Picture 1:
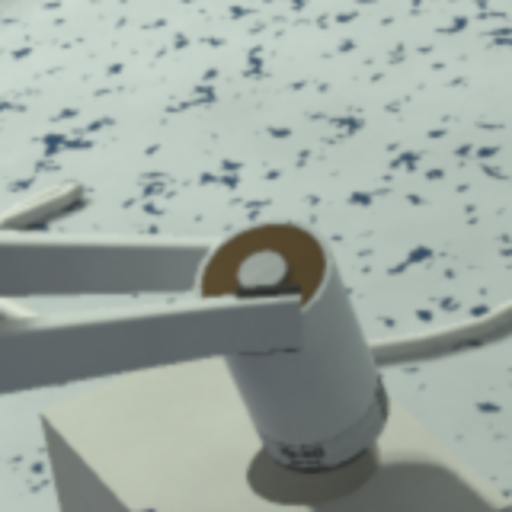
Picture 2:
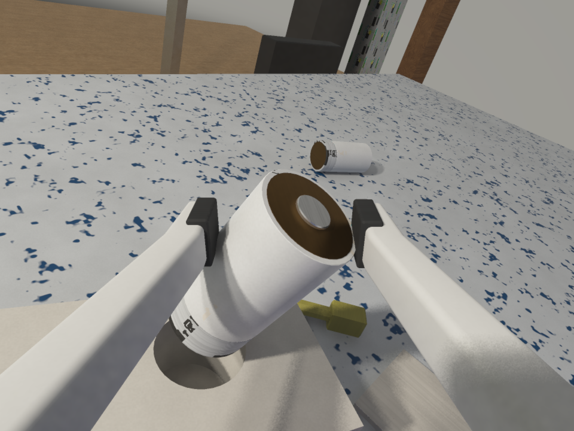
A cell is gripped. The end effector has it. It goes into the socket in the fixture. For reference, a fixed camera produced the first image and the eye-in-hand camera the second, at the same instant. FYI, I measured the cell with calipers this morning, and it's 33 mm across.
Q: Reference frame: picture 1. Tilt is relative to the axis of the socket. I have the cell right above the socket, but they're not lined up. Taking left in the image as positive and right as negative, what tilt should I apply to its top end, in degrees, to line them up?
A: -8.6°
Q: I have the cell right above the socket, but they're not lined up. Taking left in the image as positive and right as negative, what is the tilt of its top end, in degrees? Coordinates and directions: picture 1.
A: 8.6°
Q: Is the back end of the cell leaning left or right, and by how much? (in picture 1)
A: Left, 8.6°
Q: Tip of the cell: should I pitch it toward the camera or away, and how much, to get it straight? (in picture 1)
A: Toward, 19.7°
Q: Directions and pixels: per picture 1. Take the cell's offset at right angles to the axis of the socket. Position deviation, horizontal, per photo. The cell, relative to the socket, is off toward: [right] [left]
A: Right
